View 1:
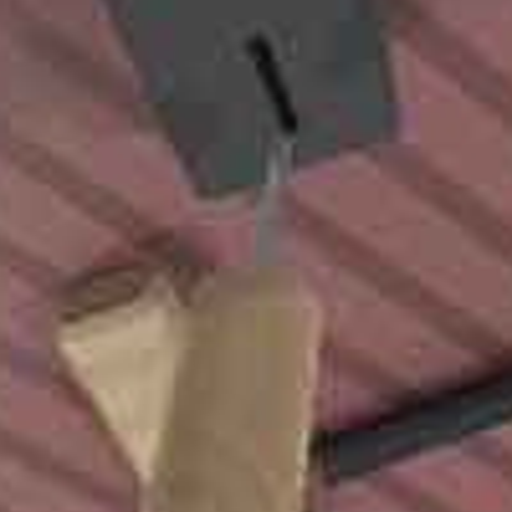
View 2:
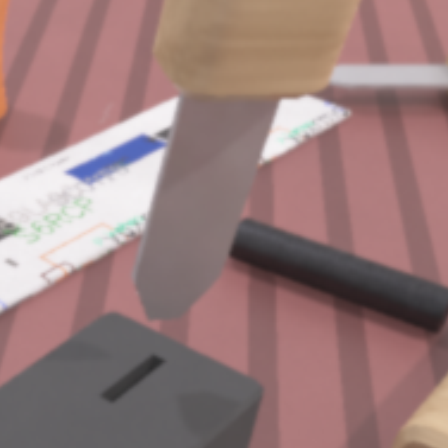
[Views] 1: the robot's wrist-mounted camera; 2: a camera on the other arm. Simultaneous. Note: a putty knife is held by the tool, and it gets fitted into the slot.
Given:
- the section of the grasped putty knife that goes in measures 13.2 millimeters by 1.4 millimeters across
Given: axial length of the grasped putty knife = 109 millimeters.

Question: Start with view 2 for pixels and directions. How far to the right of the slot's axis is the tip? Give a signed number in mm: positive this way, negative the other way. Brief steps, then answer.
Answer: Tip at (163, 318), slot at (133, 377)
Gap along the axis ≈ 9.9 mm
Pushed straight in, it lands at (154, 370)
Its miss has a component of 19.2 px right
Scale that way ≈ 6.53 px/mm
Offset = 19.2 / 6.53 = 2.9 mm
Answer: 2.9
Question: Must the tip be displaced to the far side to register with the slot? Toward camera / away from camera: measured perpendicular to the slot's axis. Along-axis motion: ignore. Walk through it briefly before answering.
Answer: View 2: tip at (163, 318), slot at (133, 377)
View 1: tip at (278, 151), slot at (274, 86)
Let g be the gap along the axis, d the offset away from view 2's camera, and s the offset to the right in view 2
s ≈ 2.9 mm
In view 2 it looks 9.5 mm out along the axis: 0.79 g + 0.62 d - 0.01 s = 9.5
In view 1 it looks 0.0 mm across the axis (right is positive): 0.72 d - 0.69 s = 0.0
Solving: g = 9.9 mm, d = 2.8 mm
Answer: no
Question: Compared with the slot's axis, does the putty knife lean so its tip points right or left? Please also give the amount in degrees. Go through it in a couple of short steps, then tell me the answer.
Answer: Tip at (163, 318)
30 mm back along its center line: (216, 143)
If it were straight, that would be at (196, 131)
The difference has a component of 21.8 px right
At about 7.86 px/mm, that's 21.8 / 7.86 = 2.8 mm
Its rear end leans asin(2.8 / 30) = 5° that way, so its tip points left
Answer: left, 5°
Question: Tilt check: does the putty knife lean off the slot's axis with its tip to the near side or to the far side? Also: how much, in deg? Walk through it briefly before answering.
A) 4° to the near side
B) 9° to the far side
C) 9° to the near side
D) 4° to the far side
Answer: If it were straight, the putty knife would be seen about 55° from end-on
It's seen about 51° from end-on
Its rear end leans 55 - 51 = 4° to the near side, so its tip points to the far side
Answer: D
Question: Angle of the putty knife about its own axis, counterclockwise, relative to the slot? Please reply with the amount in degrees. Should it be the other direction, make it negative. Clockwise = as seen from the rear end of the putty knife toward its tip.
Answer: -36
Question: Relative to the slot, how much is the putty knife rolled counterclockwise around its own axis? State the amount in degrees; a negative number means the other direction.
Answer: -36
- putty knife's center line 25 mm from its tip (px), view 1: (259, 263)
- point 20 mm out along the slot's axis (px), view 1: (279, 164)
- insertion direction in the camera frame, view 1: [-0.02, -0.70, 0.71]
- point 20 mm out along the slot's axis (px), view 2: (150, 268)
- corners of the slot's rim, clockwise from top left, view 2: (98, 395), (152, 353), (166, 360), (112, 403)
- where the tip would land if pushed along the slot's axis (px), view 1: (276, 114)
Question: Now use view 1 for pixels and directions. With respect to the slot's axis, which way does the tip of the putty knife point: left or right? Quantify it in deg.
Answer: right, 7°
